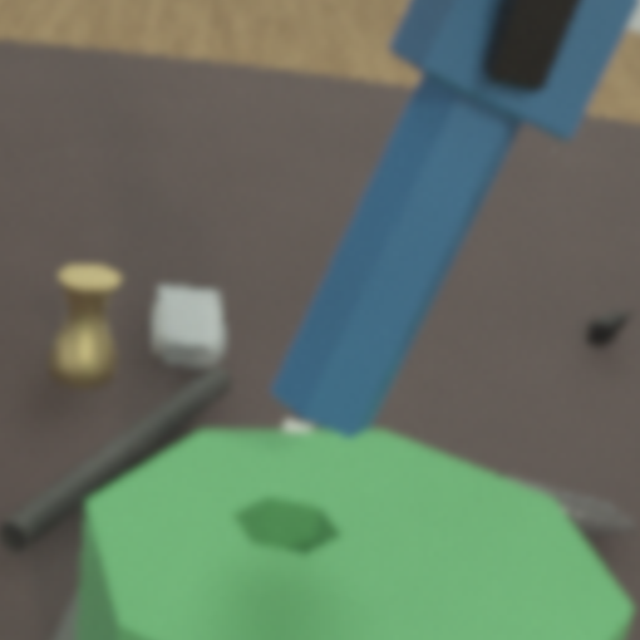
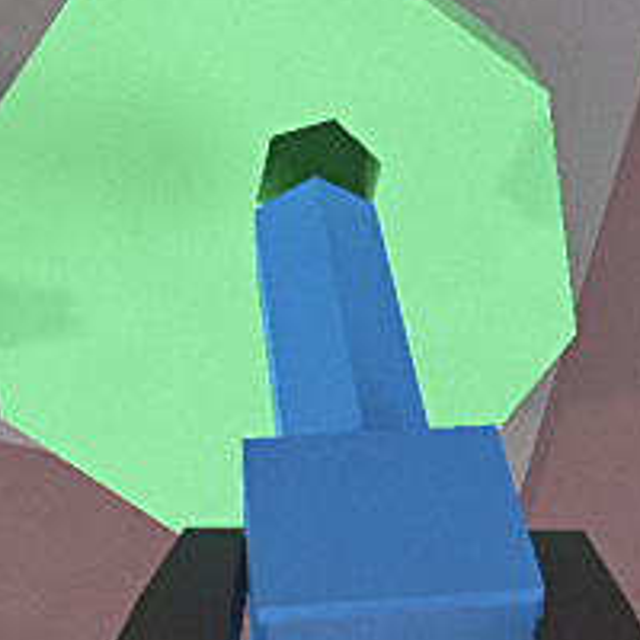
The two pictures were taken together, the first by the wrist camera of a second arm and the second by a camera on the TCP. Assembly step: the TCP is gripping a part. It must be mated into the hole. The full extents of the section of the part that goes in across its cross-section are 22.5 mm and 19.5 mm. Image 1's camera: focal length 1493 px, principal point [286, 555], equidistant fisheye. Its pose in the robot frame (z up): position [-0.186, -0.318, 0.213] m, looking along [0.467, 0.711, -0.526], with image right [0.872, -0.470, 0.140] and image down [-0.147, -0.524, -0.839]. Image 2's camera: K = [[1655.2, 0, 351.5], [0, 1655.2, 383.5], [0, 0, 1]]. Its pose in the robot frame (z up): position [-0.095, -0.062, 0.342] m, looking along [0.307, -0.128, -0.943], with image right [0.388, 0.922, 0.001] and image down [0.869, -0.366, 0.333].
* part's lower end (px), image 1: [319, 412]
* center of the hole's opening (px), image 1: [286, 524]
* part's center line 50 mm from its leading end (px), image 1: [427, 190]
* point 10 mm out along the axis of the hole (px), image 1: [293, 483]
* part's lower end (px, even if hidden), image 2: [314, 234]
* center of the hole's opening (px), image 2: [319, 182]
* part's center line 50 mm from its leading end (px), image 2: [348, 423]
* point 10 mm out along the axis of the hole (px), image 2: [318, 194]
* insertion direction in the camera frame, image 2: [0.00, -0.33, 0.94]
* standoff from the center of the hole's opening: 26.9 mm
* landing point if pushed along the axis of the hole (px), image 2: [317, 197]
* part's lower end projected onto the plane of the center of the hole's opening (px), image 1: [299, 526]

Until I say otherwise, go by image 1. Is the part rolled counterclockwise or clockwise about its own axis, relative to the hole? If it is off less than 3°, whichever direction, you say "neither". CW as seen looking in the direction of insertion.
counterclockwise

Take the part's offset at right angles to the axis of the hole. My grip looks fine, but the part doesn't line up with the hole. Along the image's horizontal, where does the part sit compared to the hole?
To the right of it.

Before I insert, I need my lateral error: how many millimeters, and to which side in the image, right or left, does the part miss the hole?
2.8 mm, right

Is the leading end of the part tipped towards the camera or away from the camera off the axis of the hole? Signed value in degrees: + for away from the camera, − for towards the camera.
-10

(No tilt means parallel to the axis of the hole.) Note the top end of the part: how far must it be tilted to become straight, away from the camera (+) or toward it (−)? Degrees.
-10°

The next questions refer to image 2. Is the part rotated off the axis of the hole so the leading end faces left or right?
left

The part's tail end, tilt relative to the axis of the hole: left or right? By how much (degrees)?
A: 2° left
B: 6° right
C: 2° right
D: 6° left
B
